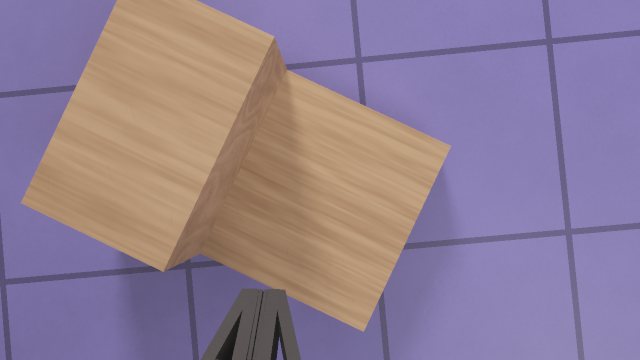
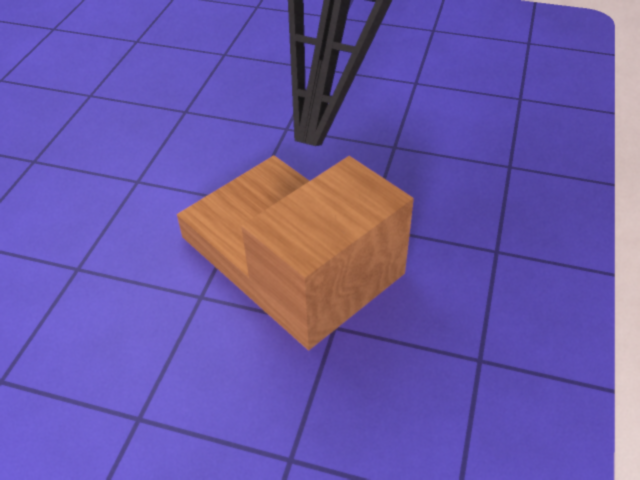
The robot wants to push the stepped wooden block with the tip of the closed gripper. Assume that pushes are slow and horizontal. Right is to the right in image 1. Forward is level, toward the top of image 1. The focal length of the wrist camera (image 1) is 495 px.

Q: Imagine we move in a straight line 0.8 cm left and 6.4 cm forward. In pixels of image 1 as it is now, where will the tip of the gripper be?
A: (232, 27)

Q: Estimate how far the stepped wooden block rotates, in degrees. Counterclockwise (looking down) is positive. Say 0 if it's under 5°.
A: 13

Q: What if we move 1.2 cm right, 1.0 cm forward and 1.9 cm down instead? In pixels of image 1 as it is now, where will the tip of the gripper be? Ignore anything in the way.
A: (318, 247)

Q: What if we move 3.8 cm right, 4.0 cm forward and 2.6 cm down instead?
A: (411, 139)

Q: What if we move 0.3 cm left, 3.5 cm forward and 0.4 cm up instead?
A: (248, 148)

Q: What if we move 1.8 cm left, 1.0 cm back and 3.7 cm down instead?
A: (224, 306)
